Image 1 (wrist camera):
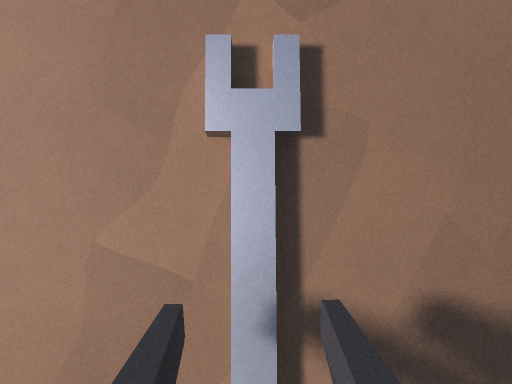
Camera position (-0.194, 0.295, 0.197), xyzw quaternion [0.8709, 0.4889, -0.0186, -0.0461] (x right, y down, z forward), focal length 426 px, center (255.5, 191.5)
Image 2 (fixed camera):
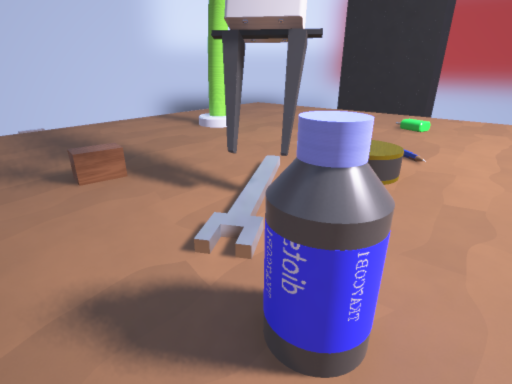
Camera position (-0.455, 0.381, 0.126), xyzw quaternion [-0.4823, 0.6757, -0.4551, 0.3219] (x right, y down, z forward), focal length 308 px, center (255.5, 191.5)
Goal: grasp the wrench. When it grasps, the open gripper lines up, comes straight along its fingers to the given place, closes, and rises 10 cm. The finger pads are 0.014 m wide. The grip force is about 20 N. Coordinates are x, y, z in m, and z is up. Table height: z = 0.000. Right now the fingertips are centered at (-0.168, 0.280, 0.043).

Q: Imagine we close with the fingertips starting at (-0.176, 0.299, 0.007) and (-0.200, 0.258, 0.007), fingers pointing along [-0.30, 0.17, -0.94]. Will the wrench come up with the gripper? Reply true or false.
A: true
